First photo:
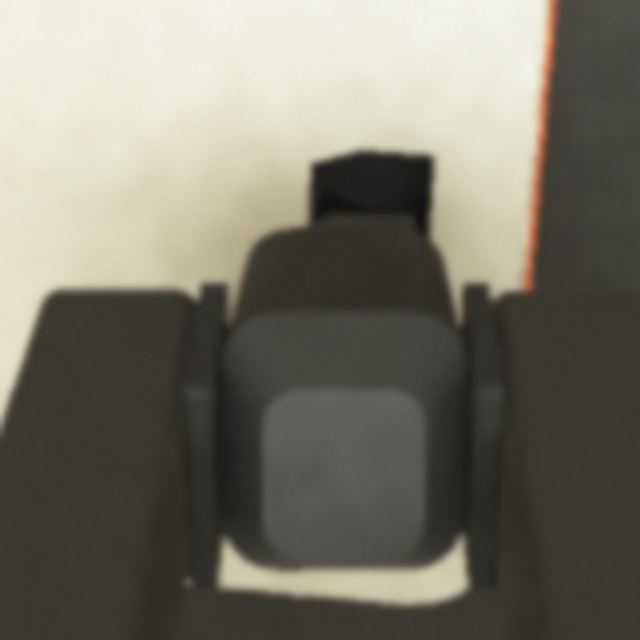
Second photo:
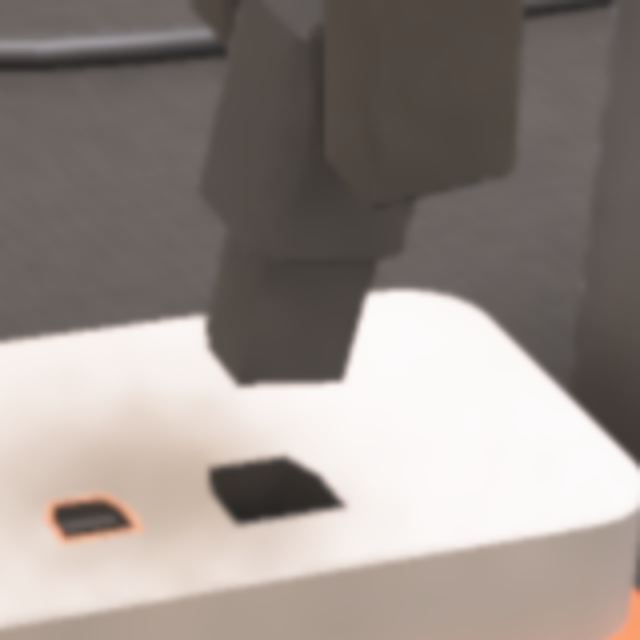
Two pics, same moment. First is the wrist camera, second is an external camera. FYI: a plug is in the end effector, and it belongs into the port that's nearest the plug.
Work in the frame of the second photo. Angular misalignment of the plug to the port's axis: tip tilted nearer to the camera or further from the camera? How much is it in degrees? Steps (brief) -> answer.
If it were straight, the plug would be seen about 63° from end-on
It's seen about 62° from end-on
Its back end leans 63 - 62 = 1° nearer to the camera, so its tip points further from the camera
Answer: 1 degree further
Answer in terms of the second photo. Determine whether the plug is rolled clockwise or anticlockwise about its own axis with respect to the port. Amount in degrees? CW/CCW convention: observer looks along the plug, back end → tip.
3 degrees anticlockwise
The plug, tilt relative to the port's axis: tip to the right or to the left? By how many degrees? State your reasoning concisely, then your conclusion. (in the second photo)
Tip at (265, 355)
20 mm back along its center line: (304, 201)
If it were straight, that would be at (273, 195)
The difference has a component of 31.3 px to the right
At about 8.96 px/mm, that's 31.3 / 8.96 = 3.5 mm
Its back end leans asin(3.5 / 20) = 10° that way, so its tip points to the left
Answer: 10 degrees left
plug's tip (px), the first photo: (345, 280)
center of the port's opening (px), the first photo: (369, 208)
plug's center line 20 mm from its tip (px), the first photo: (344, 343)
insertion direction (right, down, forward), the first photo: [0.07, -0.27, 0.96]
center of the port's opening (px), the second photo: (270, 488)
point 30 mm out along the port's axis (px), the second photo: (282, 258)
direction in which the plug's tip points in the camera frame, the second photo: [-0.26, 0.80, 0.54]
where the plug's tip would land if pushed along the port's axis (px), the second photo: (258, 485)
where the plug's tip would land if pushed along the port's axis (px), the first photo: (359, 216)
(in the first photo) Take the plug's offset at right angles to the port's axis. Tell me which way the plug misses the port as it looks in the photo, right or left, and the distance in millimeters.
Left, 1.0 millimeters
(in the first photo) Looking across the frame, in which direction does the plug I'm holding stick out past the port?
To the left.
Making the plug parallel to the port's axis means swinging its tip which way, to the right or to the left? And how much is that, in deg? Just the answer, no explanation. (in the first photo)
4 degrees right
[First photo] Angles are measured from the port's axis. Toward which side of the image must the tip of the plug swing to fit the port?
Right
